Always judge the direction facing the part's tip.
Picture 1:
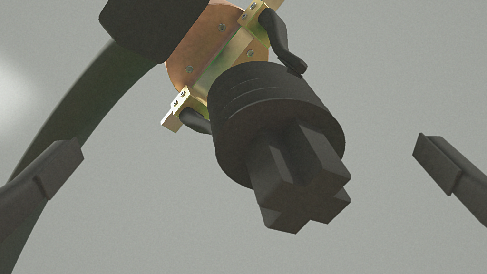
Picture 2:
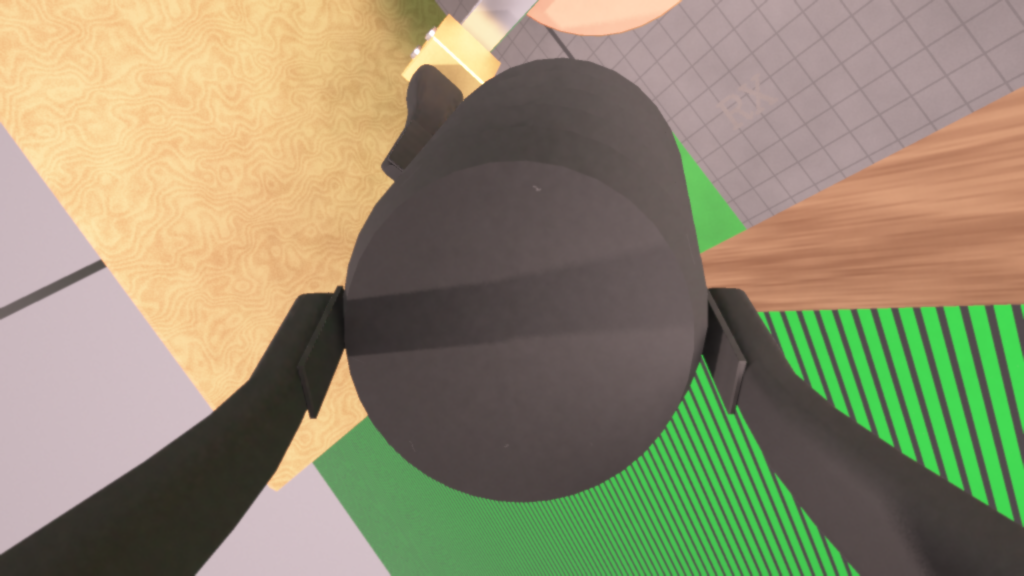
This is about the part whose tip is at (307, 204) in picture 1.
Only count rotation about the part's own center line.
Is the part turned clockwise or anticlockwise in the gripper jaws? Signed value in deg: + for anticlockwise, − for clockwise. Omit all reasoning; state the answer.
13
